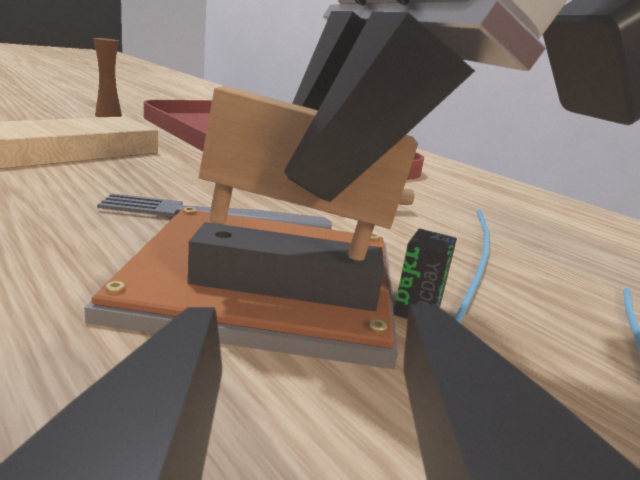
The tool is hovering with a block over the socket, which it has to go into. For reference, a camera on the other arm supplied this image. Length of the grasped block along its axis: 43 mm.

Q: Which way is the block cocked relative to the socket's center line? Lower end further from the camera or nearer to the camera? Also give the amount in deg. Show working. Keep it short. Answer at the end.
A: Lower end at [286, 239]
10 mm back along its center line: [293, 211]
If it were straight, that would be at [289, 211]
The difference has a component of 0.3 px further from the camera
At about 1.03 px/mm, that's 0.3 / 1.03 = 0.3 mm
Its back end leans asin(0.3 / 10) = 2° that way, so its lower end points nearer to the camera
So: 2° nearer
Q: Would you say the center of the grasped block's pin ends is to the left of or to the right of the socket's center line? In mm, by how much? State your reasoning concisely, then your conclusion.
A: Lower end at [286, 239], socket at [289, 244]
Gap along the axis ≈ 5.4 mm
Pushed straight in, it lands at [285, 254]
Its miss has a component of 3.5 px to the left
Scale that way ≈ 2.89 px/mm
Offset = 3.5 / 2.89 = 1.2 mm
So: 1.2 mm left
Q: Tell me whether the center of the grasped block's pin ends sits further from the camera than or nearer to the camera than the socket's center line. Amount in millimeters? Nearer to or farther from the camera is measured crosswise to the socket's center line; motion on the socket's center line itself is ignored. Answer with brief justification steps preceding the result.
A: Lower end at [286, 239], socket at [289, 244]
Gap along the axis ≈ 5.4 mm
Pushed straight in, it lands at [285, 254]
Its miss has a component of 10.5 px nearer to the camera
Scale that way ≈ 1.17 px/mm
Offset = 10.5 / 1.17 = 9.0 mm
So: 9.0 mm nearer
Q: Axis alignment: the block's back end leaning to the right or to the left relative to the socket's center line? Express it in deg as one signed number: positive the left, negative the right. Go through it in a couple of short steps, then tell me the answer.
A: Lower end at [286, 239]
10 mm back along its center line: [293, 211]
If it were straight, that would be at [289, 211]
The difference has a component of 4.0 px to the right
At about 3.06 px/mm, that's 4.0 / 3.06 = 1.3 mm
Its back end leans asin(1.3 / 10) = 7° that way, so its lower end points to the left
So: -7
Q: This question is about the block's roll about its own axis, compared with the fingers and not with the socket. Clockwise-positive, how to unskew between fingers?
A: -18°
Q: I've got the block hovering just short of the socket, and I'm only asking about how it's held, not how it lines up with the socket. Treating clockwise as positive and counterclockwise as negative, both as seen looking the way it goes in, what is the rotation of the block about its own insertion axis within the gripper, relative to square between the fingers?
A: 18°
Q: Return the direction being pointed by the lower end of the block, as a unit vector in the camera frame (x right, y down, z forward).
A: [-0.25, 0.91, 0.34]
